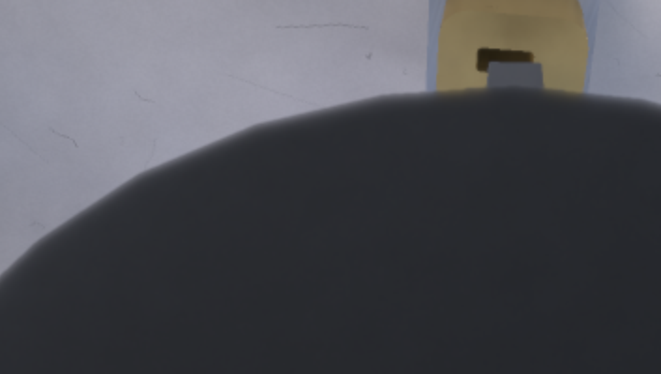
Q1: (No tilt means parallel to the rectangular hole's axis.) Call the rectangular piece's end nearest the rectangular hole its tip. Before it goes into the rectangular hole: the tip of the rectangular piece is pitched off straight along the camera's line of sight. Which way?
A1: Away from the lens

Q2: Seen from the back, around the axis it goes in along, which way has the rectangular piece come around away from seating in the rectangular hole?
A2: Counterclockwise

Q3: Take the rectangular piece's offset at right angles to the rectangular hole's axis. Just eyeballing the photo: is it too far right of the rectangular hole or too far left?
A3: It's too far right.

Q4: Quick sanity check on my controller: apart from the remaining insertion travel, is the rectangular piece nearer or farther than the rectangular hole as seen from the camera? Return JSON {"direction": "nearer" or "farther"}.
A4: {"direction": "nearer"}
